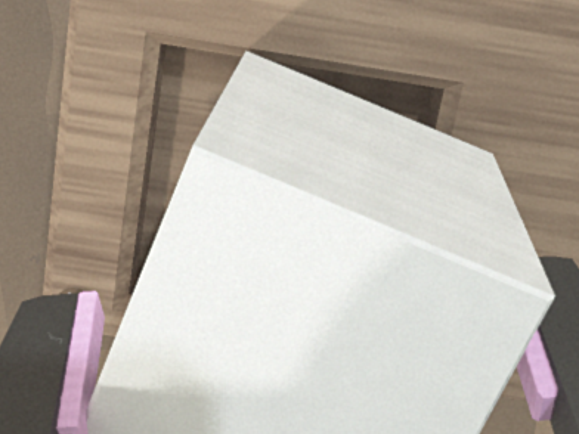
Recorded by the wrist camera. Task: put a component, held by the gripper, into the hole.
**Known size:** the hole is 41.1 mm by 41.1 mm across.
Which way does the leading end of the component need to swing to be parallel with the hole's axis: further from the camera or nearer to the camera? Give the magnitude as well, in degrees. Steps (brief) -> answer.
Leading end at [317, 214]
30 mm back along its center line: [305, 324]
If it were straight, that would be at [323, 337]
The difference has a component of 12.0 px nearer to the camera
At about 7.85 px/mm, that's 12.0 / 7.85 = 1.5 mm
Its rear end leans asin(1.5 / 30) = 3° that way, so its leading end points further from the camera
Answer: nearer, 3°
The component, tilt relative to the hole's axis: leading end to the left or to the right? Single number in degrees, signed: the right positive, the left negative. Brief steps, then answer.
Leading end at [317, 214]
30 mm back along its center line: [305, 324]
If it were straight, that would be at [323, 337]
The difference has a component of 17.8 px to the left
At about 9.03 px/mm, that's 17.8 / 9.03 = 2.0 mm
Its rear end leans asin(2.0 / 30) = 4° that way, so its leading end points to the right
Answer: 4
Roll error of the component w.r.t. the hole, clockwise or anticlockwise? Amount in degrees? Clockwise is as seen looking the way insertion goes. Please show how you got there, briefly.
Across its leading end, its midline runs from [203, 165] to [433, 262]
Matched to the hole, that would run from [196, 190] to [441, 237]
So it's rolled about 13° clockwise
Answer: clockwise, 13°
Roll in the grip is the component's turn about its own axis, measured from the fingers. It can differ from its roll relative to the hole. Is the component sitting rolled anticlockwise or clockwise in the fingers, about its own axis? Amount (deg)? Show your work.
Across its leading end, its midline runs from [203, 165] to [433, 262]
Square in the fingers, that would run from [195, 218] to [444, 209]
So it's rolled about 27° clockwise
Answer: clockwise, 27°
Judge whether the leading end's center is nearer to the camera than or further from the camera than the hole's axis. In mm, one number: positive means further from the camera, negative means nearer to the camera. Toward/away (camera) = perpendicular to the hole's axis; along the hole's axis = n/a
0.6
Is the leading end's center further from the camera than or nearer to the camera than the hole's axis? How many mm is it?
further, 0.6 mm
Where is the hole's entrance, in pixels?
[279, 201]
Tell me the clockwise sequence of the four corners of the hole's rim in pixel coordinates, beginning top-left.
[158, 47], [446, 93], [389, 342], [126, 301]
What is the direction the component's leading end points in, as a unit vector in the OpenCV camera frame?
[0.10, -0.23, 0.97]
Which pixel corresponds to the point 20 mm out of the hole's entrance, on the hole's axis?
[275, 272]
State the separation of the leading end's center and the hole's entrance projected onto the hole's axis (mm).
2.5 mm
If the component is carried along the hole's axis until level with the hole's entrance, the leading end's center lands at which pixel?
[317, 206]
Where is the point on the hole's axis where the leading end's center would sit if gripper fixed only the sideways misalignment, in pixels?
[279, 209]
